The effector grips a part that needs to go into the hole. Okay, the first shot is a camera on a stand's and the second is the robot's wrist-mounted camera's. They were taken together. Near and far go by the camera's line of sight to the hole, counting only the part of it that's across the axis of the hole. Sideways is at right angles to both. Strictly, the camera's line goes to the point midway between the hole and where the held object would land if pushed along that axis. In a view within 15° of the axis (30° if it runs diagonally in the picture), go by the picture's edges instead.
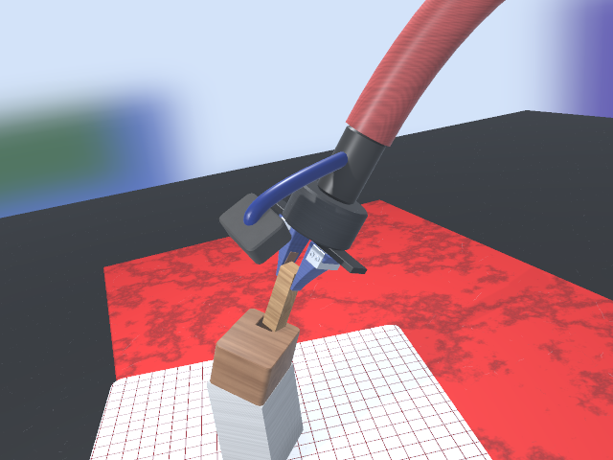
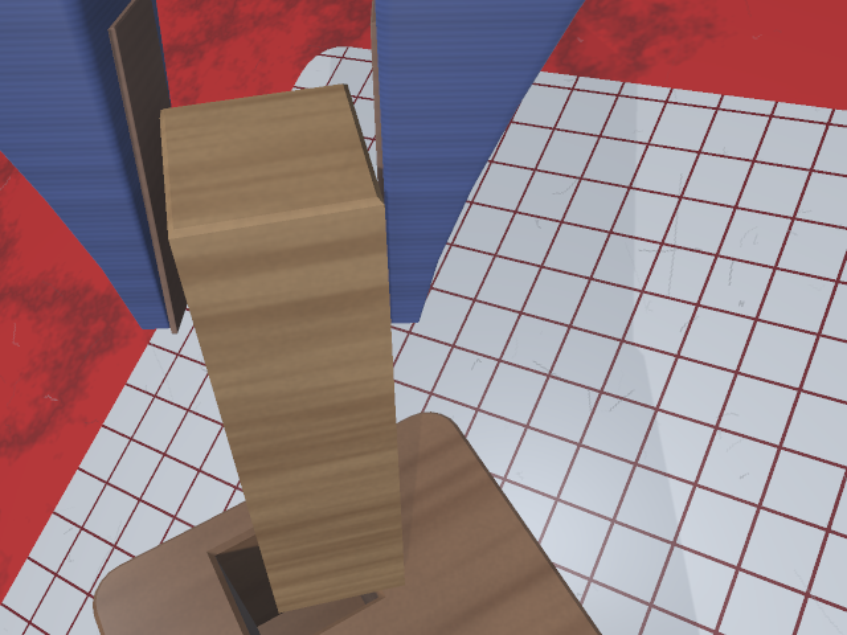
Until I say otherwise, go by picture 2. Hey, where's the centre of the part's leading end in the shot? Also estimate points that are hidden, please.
x=332, y=544
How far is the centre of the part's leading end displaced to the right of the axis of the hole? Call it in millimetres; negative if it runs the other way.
+7
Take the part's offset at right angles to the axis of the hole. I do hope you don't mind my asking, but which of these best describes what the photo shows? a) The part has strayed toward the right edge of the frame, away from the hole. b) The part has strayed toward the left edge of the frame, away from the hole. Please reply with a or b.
a
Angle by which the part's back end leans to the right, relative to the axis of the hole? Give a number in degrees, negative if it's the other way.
+4
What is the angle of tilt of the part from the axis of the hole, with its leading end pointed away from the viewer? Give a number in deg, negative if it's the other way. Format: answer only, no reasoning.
-2
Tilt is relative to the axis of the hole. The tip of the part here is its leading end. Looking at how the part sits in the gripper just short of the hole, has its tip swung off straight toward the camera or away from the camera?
Its tip has swung 2° toward the camera.
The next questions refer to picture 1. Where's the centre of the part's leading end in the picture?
x=273, y=324
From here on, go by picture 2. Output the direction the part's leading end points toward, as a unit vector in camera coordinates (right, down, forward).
[0.01, 0.67, 0.75]
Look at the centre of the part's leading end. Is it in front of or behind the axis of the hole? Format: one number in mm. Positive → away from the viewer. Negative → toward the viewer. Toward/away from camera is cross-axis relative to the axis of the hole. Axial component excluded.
+1
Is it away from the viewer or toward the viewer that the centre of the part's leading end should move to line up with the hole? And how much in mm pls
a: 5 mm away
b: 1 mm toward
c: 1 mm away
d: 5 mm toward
b
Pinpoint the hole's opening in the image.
x=294, y=573
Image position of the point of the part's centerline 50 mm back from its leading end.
x=295, y=326
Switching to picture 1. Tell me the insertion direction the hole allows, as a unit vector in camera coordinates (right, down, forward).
[-0.21, 0.87, 0.44]
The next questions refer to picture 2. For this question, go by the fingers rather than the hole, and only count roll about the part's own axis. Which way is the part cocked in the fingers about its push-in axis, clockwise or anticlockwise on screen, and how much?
anticlockwise, 12°
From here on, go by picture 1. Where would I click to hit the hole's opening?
x=267, y=323
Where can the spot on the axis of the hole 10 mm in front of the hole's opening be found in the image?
x=269, y=315
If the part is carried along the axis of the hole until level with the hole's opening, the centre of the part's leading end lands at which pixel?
x=273, y=325
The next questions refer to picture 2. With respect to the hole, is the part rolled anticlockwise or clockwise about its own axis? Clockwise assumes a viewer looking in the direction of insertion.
Clockwise
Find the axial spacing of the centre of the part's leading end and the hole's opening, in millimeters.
1 mm
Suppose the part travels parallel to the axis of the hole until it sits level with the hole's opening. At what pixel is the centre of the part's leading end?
x=333, y=547
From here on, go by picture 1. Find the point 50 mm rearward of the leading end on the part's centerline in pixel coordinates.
x=286, y=287
